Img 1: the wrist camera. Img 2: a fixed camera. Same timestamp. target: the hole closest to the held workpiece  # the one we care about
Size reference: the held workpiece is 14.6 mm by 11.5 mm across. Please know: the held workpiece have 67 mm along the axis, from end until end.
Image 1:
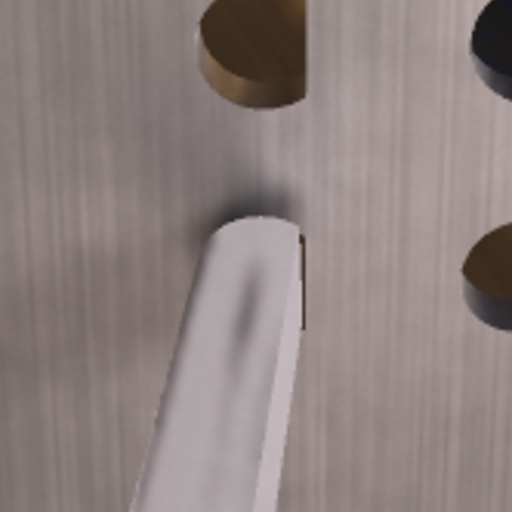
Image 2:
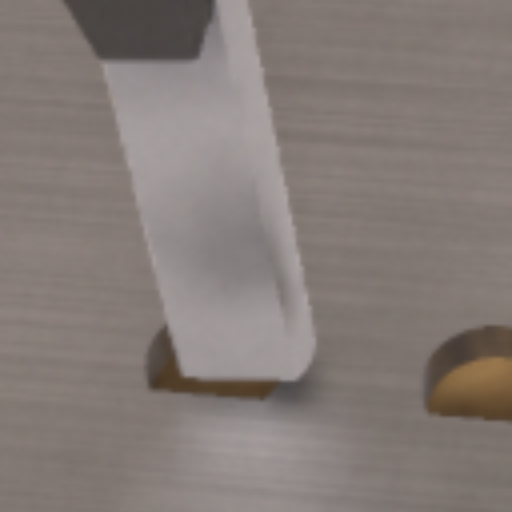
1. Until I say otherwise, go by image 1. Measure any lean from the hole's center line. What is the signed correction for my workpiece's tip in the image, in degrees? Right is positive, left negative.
-5°
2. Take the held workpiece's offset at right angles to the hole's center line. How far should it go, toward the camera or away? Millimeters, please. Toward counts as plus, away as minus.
-3.6 mm
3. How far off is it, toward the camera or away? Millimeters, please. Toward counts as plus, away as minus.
+3.6 mm
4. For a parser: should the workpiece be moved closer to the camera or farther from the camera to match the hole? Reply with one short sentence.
It should be moved farther from the camera.
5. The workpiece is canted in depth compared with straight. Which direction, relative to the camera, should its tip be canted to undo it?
Away from the camera
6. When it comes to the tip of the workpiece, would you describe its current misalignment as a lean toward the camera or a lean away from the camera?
Toward
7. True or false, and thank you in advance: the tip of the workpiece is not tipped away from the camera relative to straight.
True
